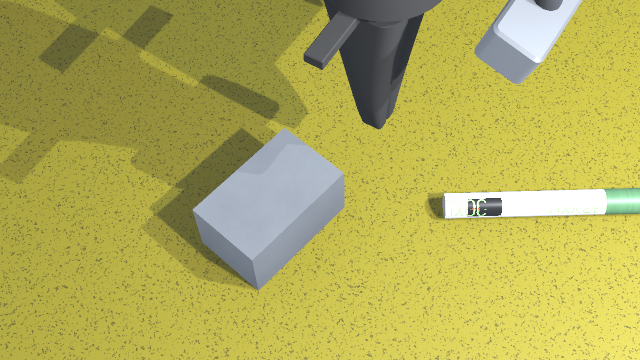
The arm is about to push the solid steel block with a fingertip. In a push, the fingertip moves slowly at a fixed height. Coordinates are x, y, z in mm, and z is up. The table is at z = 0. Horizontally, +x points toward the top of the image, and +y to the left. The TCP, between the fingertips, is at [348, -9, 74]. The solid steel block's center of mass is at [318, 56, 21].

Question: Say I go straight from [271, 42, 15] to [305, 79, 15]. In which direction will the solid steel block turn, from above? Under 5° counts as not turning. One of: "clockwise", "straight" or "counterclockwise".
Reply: clockwise
